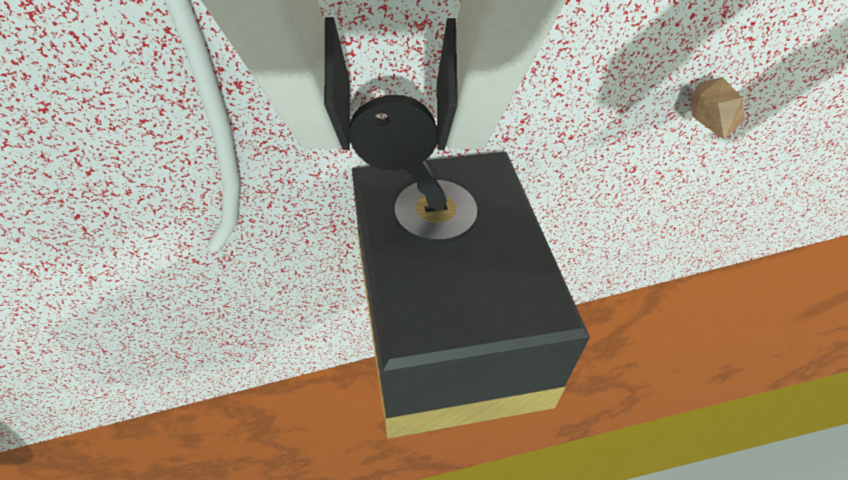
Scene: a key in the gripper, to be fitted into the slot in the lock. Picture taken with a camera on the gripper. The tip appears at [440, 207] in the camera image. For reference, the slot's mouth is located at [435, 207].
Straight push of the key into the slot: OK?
Not yet. Swing the key's tail end 25° right and 6° to the far side, pivoting on its tip. Turn it 9° counterclockwise, as seen from its tail end. Move the key 1.5 mm left. Then guide it straight in.
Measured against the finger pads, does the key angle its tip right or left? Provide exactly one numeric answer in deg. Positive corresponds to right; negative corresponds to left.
25
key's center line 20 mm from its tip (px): [413, 164]
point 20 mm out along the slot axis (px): [439, 157]
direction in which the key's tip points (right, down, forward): [0.40, 0.55, 0.73]
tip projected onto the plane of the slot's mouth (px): [440, 209]
